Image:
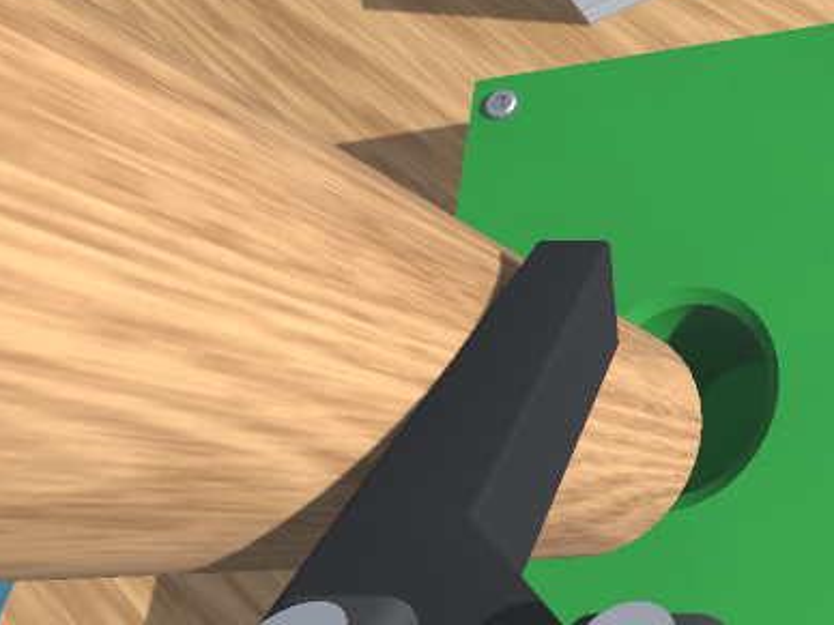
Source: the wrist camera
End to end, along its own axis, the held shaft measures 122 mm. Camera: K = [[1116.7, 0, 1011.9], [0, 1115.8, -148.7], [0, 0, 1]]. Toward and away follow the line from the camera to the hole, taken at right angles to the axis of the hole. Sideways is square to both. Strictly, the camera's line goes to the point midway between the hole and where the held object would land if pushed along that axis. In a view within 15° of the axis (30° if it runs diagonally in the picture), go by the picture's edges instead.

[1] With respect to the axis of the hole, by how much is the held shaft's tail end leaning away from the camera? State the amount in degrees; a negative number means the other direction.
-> -5
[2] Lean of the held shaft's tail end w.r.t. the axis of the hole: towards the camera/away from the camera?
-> Towards
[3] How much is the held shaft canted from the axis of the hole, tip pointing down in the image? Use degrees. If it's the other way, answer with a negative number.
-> -2
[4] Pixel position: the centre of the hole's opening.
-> (677,393)
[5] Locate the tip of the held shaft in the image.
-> (598,437)
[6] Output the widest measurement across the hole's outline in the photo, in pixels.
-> 204
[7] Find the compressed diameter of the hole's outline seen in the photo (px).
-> 165
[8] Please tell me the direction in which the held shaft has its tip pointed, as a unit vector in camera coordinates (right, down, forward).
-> [-0.01, 0.52, 0.85]
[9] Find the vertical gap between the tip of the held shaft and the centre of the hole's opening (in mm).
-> 21.6
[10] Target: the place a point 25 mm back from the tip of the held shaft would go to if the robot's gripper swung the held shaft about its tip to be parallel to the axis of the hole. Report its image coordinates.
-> (511,401)
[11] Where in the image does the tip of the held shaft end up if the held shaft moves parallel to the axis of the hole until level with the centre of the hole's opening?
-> (655,460)
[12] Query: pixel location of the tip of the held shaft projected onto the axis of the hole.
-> (625,362)
